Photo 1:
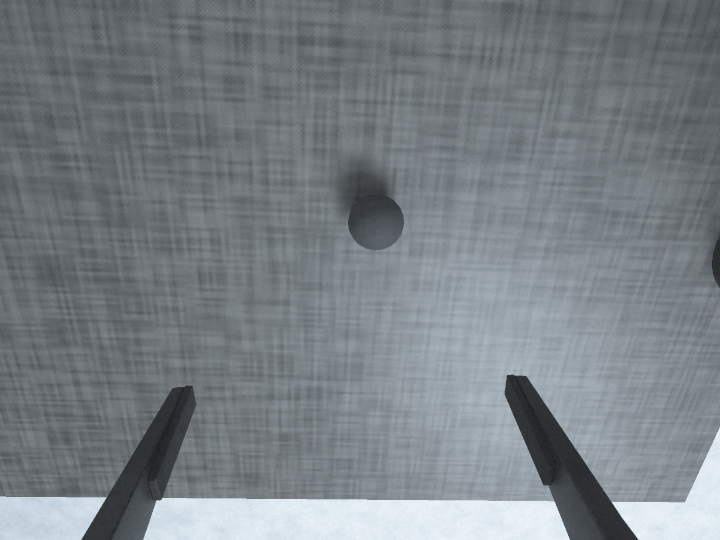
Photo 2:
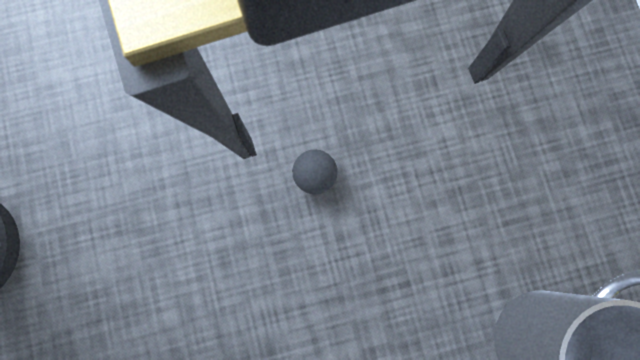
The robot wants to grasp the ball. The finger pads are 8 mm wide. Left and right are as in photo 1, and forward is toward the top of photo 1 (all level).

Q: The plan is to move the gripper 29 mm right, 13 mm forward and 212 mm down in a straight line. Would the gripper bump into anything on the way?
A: Yes.
